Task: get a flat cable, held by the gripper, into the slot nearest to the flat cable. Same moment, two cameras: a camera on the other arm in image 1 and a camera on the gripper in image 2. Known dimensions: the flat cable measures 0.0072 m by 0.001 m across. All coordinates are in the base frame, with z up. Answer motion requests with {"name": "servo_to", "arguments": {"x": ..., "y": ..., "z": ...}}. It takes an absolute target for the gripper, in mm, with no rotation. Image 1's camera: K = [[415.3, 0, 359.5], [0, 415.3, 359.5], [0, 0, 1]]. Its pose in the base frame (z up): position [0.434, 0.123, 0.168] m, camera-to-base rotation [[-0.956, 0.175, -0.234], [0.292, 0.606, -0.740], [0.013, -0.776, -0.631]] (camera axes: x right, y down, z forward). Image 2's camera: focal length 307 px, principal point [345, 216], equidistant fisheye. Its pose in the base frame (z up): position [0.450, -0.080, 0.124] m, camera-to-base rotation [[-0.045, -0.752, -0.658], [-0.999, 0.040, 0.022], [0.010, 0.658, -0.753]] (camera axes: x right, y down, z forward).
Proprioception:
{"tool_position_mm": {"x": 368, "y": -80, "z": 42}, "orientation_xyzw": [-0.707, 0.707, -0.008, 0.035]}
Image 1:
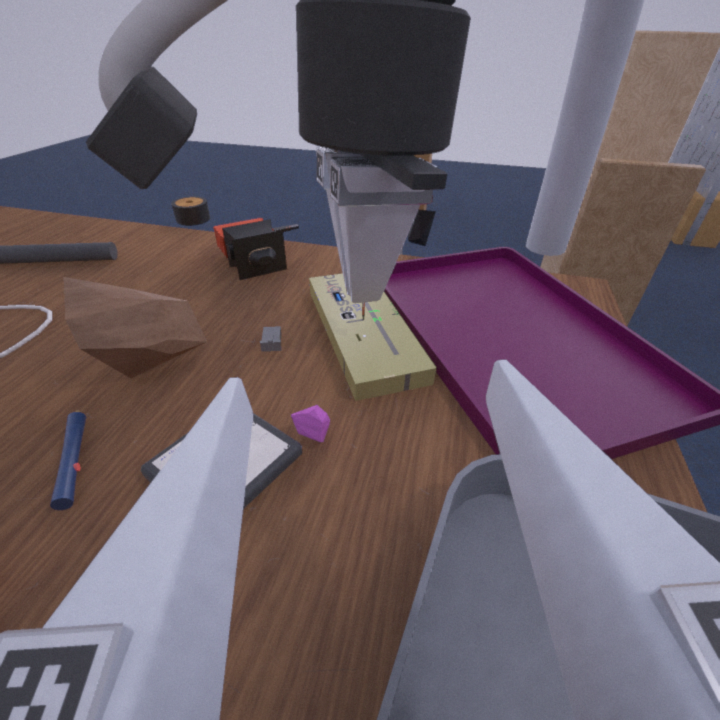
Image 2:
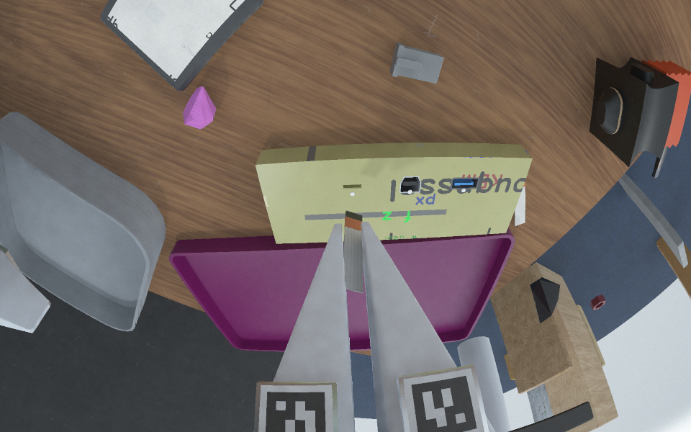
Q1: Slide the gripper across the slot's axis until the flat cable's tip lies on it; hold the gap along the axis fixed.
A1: {"name": "servo_to", "arguments": {"x": 371, "y": -80, "z": 42}}

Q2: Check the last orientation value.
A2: [-0.707, 0.707, -0.008, 0.035]

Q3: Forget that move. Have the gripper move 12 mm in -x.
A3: {"name": "servo_to", "arguments": {"x": 356, "y": -80, "z": 42}}
